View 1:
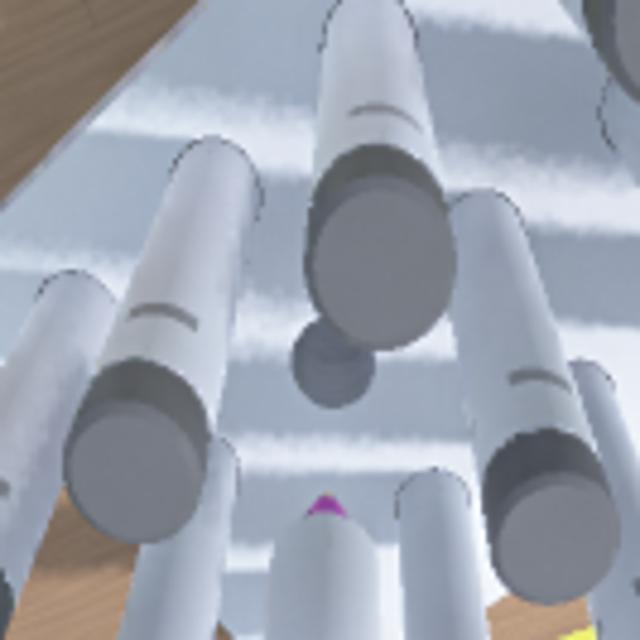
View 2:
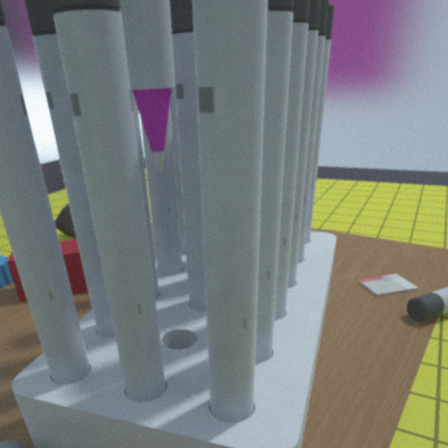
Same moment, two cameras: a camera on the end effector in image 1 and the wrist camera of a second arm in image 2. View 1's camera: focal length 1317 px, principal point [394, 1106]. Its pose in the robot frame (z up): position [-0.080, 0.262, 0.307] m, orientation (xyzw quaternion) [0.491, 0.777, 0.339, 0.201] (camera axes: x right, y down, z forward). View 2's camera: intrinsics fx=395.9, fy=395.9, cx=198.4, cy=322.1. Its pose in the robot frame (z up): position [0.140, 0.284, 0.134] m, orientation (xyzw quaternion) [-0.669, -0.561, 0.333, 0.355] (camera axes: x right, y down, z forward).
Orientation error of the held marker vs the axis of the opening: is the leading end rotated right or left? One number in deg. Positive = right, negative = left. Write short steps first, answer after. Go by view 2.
Leading end at [159, 170]
30 mm back along its center line: [150, 68]
If it were straight, that would be at [150, 68]
The difference has a component of 0.0 px right
At about 3.25 px/mm, that's 0.0 / 3.25 = 0.0 mm
Its rear end leans asin(0.0 / 30) = 0° that way
Answer: 0
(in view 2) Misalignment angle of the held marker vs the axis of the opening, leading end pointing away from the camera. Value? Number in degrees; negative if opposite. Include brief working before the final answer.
If it were straight, the held marker would be seen about 80° from end-on
It's seen about 80° from end-on
Its rear end leans 80 - 80 = 0°
Answer: 0
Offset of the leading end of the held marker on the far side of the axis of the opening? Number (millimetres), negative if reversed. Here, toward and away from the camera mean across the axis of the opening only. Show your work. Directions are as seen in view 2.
View 2: leading end at [159, 170], opening at [179, 338]
View 1: leading end at [327, 494], opening at [333, 363]
Let g be the gap along the axis, d the offset away from view 2's camera, and s the offset to the right in view 2
s ≈ -1.6 mm
In view 2 it looks 59.1 mm out along the axis: 0.83 g + 0.56 d = 59.1
In view 1 it looks 17.0 mm out along the axis: 0.29 g - 0.87 d + 0.4 s = 17.0
Solving: g = 69.3 mm, d = 2.8 mm
Answer: +2.8
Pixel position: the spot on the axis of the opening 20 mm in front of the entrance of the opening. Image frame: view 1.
[331, 401]
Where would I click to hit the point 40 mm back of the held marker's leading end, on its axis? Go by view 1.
[323, 621]
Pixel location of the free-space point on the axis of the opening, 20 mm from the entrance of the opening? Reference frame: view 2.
[175, 298]
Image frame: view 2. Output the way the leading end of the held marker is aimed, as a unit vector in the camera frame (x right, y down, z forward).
[0.05, 0.85, 0.53]
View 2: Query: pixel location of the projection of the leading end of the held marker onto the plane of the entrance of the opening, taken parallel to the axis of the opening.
[175, 335]
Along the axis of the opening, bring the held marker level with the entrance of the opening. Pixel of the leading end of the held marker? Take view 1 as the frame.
[332, 343]
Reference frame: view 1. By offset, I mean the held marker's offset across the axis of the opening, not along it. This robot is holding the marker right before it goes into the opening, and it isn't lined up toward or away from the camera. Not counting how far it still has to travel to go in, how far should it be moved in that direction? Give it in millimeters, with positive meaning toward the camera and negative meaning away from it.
-3.4 mm
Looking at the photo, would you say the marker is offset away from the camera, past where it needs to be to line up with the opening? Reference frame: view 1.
No
